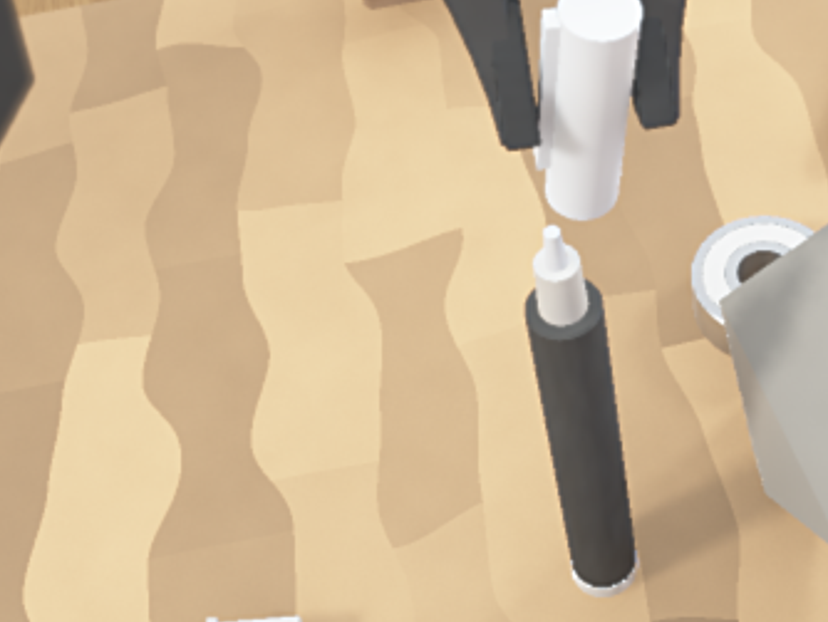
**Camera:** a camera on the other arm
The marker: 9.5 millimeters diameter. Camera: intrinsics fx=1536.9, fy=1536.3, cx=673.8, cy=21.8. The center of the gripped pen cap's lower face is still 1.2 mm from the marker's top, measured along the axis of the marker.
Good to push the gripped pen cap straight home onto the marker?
Not yet. Tilt the gripped pen cap's rear end 8° left and 6° to the far side, pivoting on its bottom. Move the gripped pen cap 7 mm left and 7 mm to the near side. Then slide it straight on.
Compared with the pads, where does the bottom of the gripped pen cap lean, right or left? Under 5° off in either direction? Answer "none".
Left
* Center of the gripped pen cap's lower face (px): (581, 191)
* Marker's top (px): (551, 232)
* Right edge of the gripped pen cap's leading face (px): (617, 188)
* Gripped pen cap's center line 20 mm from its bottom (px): (588, 123)
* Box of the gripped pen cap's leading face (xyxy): [545, 162, 617, 220]
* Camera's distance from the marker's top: 28.1 cm
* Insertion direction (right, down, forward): [0.05, 0.73, 0.68]
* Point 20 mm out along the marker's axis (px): (539, 158)
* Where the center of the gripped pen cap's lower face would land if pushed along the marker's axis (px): (582, 195)
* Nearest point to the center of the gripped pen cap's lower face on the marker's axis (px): (550, 227)
